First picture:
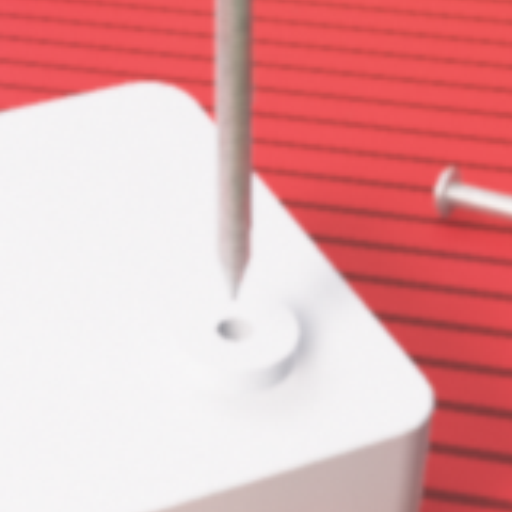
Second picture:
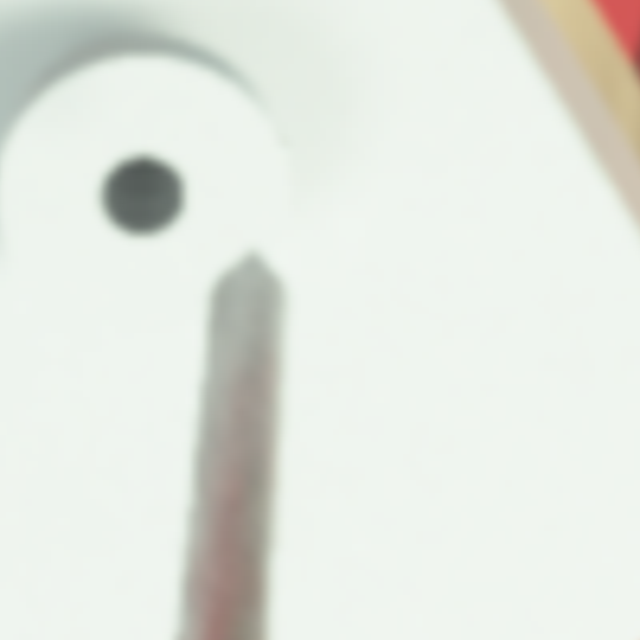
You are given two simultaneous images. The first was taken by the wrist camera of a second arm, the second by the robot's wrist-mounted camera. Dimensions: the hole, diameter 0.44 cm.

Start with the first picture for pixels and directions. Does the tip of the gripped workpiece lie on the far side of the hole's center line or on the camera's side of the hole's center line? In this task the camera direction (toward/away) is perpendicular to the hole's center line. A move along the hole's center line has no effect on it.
camera's side

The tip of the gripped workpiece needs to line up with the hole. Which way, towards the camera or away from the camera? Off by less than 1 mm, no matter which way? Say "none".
away

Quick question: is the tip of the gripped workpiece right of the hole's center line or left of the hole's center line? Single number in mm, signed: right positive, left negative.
-0.3

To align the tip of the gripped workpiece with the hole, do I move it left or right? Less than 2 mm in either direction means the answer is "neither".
neither

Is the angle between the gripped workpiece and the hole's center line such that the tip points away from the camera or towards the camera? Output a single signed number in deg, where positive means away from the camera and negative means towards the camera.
-5.3

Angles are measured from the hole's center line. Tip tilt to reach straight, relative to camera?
5.3° away from the camera.

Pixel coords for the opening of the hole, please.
(235, 329)

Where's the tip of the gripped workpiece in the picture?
(233, 299)

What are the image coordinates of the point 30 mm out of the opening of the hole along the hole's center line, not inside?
(243, 106)

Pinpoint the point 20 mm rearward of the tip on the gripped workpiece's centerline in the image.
(234, 138)

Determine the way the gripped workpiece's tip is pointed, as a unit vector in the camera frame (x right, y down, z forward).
[-0.03, 0.76, 0.65]

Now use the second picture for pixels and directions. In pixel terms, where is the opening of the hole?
(143, 196)

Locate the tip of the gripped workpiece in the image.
(253, 253)

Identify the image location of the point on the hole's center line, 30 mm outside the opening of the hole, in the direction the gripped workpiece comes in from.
(167, 432)

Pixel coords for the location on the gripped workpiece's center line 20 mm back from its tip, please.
(239, 427)

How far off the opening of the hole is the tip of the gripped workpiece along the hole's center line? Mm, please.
8.3 mm

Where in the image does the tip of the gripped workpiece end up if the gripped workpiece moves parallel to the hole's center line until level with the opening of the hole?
(243, 194)

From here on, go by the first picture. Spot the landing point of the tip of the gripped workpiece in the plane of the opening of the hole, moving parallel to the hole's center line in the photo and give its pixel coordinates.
(231, 357)

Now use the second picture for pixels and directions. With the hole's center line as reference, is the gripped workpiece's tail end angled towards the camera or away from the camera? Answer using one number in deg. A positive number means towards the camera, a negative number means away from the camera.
-1.1

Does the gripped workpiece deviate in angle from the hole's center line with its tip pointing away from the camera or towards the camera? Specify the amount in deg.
1.1° towards
